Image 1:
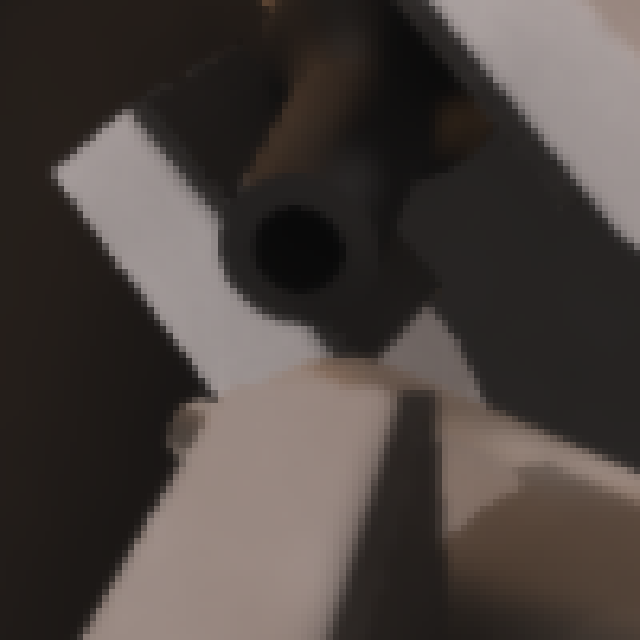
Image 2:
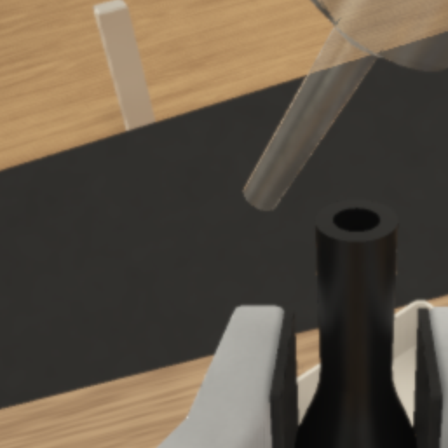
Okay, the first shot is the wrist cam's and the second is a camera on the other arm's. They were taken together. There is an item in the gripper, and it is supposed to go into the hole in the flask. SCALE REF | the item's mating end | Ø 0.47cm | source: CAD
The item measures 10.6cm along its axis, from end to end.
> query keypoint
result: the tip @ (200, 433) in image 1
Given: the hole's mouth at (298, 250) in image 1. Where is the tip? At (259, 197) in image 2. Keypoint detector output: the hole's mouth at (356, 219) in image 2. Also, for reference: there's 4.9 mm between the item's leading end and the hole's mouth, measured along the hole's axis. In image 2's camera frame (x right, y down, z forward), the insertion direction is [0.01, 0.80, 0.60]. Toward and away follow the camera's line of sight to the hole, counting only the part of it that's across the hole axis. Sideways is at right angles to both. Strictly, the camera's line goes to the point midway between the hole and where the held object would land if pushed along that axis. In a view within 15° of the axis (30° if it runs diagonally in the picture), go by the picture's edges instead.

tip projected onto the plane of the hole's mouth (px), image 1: (216, 399)
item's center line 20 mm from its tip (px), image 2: (354, 44)

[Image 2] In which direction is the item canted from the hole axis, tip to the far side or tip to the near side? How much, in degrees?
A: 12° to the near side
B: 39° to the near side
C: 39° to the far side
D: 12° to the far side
D

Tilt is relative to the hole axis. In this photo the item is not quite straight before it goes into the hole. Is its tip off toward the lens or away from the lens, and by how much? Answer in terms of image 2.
Away from the lens, 12°
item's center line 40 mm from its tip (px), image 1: (453, 585)

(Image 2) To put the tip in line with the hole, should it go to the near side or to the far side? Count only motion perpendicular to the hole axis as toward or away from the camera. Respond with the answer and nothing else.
far side

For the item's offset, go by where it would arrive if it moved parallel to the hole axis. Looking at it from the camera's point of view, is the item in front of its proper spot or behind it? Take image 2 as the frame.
front
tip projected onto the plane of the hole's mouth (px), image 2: (262, 237)
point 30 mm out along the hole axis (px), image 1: (192, 471)

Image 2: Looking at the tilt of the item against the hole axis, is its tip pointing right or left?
left

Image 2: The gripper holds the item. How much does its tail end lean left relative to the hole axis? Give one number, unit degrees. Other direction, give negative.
-29

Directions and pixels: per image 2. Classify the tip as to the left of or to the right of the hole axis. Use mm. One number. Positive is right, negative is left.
-10.4
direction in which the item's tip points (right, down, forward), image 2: [-0.48, 0.60, 0.64]
